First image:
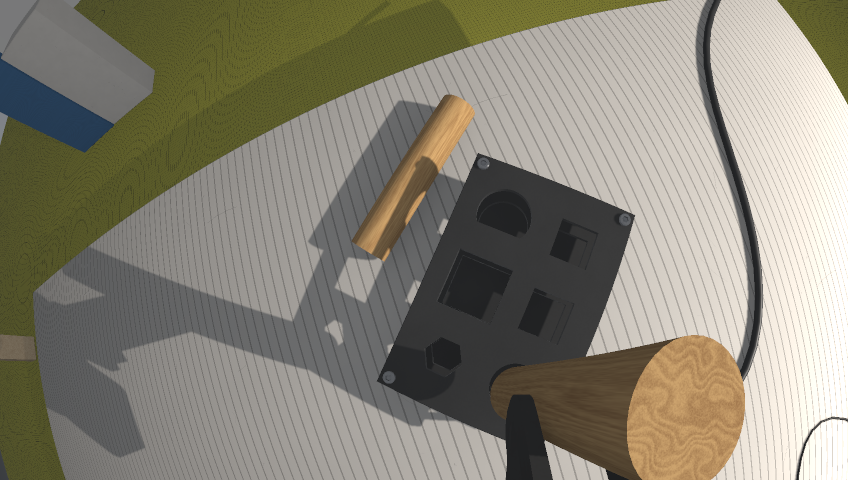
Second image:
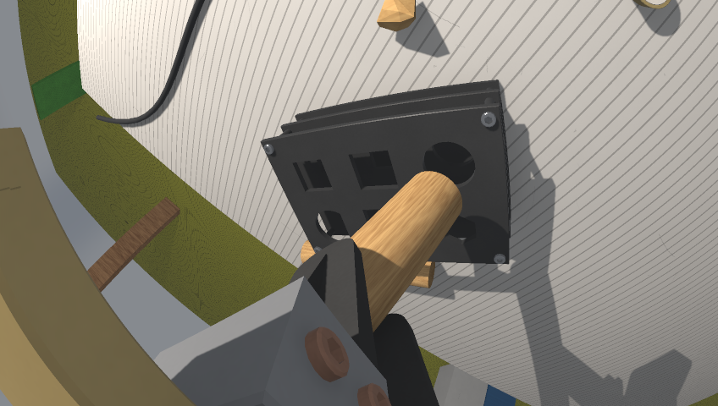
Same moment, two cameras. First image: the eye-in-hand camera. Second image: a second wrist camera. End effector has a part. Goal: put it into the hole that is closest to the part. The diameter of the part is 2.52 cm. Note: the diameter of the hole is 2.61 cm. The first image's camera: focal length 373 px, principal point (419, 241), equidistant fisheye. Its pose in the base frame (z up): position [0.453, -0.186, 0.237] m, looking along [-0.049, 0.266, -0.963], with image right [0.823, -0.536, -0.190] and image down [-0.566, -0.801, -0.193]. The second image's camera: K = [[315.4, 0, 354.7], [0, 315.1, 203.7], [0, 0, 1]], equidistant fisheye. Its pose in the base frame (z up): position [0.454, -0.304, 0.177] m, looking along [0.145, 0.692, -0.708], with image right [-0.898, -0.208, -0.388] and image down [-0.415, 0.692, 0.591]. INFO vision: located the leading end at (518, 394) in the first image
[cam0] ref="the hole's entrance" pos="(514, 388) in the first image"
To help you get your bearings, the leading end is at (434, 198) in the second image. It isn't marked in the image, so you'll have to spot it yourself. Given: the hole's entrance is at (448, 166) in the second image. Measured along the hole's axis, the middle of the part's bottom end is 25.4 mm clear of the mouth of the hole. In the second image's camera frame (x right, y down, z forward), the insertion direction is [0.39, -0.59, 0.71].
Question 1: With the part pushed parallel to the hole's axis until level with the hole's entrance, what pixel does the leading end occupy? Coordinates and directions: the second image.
(444, 167)
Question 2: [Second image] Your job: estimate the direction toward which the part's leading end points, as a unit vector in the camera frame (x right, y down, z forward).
[0.59, -0.51, 0.62]
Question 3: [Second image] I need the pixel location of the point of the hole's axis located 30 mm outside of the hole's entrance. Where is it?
(437, 202)
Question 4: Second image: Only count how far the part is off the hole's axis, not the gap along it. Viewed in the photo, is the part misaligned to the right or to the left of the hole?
Left
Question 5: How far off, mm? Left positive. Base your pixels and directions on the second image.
1.6 mm
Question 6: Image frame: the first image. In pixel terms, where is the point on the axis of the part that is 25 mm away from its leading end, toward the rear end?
(533, 397)
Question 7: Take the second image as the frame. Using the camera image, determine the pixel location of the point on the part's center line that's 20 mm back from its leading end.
(412, 224)
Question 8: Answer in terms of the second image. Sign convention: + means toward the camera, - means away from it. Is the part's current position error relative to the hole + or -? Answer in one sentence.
The error is -.
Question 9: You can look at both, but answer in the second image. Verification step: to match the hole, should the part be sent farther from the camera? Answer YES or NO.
NO
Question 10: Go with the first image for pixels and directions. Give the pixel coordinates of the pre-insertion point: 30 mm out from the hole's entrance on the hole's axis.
(518, 401)
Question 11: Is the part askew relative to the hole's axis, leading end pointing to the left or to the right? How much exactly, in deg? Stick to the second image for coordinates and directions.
13° right
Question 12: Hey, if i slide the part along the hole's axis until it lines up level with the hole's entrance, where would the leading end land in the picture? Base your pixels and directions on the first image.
(514, 384)
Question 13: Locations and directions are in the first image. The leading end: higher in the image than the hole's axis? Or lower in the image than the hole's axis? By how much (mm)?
2.3 mm higher
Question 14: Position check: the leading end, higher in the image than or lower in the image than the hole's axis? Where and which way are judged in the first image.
higher
